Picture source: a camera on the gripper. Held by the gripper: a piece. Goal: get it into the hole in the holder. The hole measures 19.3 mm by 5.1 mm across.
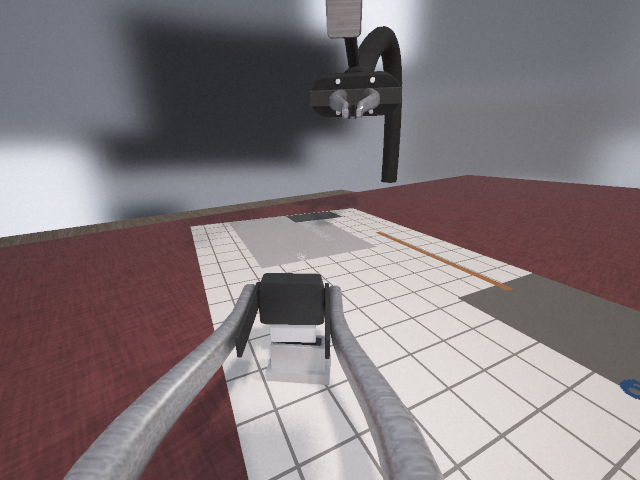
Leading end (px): (293, 338)
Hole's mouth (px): (298, 340)
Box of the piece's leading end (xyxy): [270, 334, 316, 342]
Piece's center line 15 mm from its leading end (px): (292, 309)
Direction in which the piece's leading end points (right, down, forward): [-0.02, 0.91, 0.42]
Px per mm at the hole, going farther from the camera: 1.5
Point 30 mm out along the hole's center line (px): (296, 276)
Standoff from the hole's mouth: 0.4 mm
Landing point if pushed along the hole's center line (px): (293, 339)
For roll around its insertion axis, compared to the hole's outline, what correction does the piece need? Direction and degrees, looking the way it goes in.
Clockwise 5°
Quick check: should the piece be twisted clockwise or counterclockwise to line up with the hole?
clockwise
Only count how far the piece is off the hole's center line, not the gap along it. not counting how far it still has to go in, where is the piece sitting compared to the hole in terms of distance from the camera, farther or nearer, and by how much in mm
farther, 1.1 mm
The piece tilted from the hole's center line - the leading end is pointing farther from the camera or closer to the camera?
Farther
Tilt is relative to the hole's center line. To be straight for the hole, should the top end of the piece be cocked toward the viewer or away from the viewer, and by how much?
Away from the viewer, 4°
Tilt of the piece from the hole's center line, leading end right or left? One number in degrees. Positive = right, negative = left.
0
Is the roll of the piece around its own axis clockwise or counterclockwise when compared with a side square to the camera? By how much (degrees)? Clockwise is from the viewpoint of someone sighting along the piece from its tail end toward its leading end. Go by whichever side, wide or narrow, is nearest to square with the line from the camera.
7° clockwise
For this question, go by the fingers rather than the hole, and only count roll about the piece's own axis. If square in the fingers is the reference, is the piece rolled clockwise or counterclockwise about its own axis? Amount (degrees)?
0°
